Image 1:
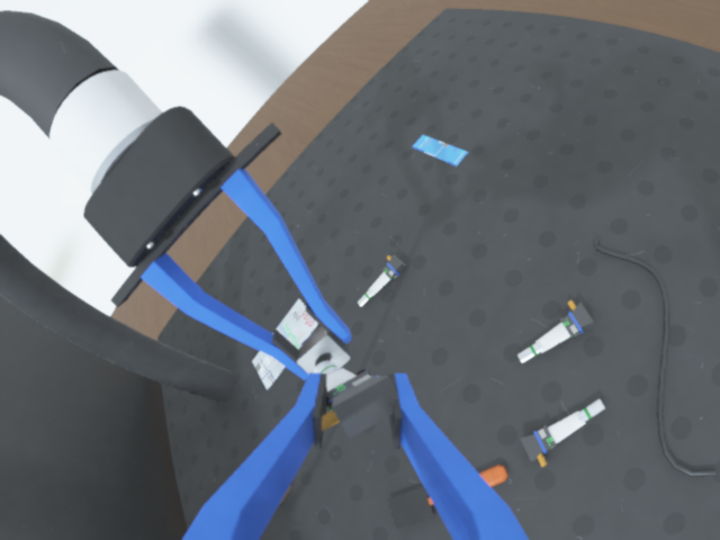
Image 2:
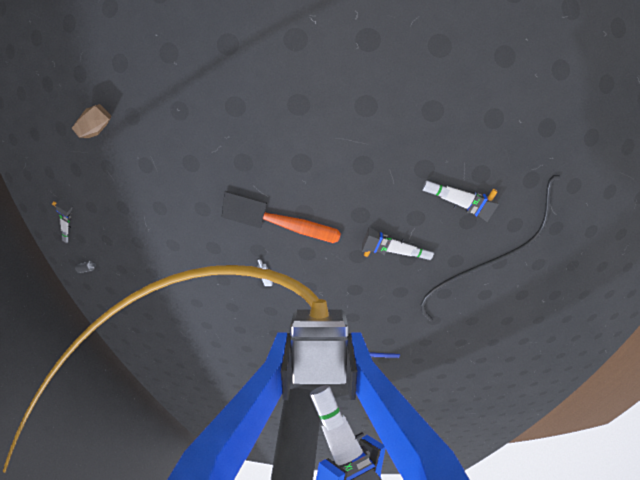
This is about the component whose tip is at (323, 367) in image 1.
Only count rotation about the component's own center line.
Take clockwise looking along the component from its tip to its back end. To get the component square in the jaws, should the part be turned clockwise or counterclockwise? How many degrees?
Counterclockwise, 26°
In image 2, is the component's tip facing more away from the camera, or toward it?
Toward
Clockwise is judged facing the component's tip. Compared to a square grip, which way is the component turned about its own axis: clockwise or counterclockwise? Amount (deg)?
Clockwise, 26°
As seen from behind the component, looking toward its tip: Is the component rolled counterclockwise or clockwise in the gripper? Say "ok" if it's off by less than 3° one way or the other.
Counterclockwise
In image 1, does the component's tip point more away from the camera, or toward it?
Away
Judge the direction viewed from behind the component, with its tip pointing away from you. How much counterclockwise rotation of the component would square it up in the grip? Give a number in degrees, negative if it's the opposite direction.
-26
